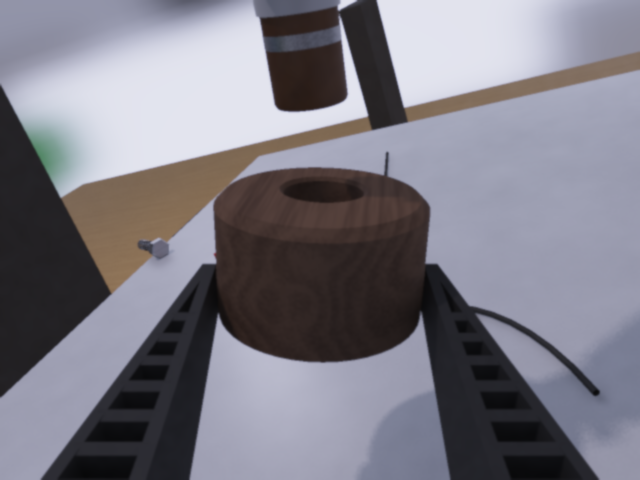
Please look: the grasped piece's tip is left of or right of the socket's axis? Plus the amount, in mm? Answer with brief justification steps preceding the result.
Tip at [311, 102], socket at [323, 188]
Gap along the axis ≈ 20.8 mm
Pushed straight in, it lands at [310, 187]
Its miss has a component of 13.5 px left
Scale that way ≈ 4.03 px/mm
Offset = 13.5 / 4.03 = 3.3 mm
Answer: 3.3 mm left
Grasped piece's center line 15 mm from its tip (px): [302, 35]
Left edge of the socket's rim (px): [283, 187]
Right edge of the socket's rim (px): [364, 189]
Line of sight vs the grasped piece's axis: 77°
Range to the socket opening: 14.2 cm
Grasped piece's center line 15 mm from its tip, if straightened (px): [312, 34]
